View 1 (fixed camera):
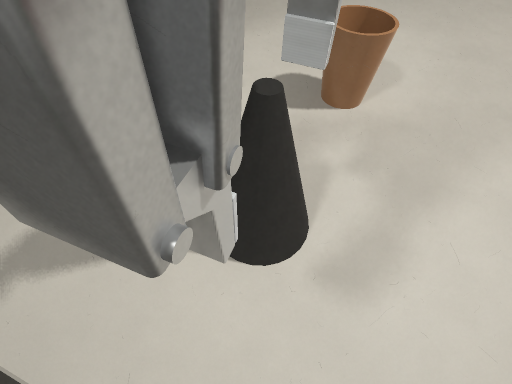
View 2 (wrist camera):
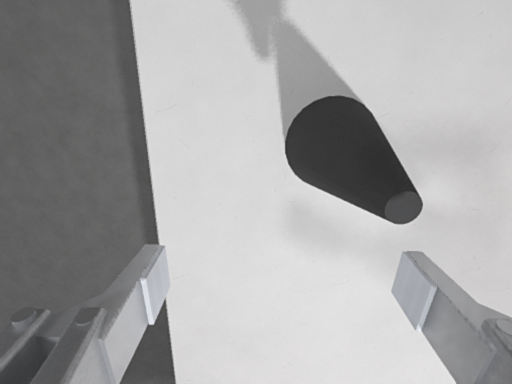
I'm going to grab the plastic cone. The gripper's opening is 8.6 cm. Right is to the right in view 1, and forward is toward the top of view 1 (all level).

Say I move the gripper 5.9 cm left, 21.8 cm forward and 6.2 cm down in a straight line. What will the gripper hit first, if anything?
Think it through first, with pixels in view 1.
Path of the gripper's tip: (265, 126) to (194, 27)
Height above the table: 13.9 cm to 7.7 cm
Nothing is in the way.
Answer: Nothing
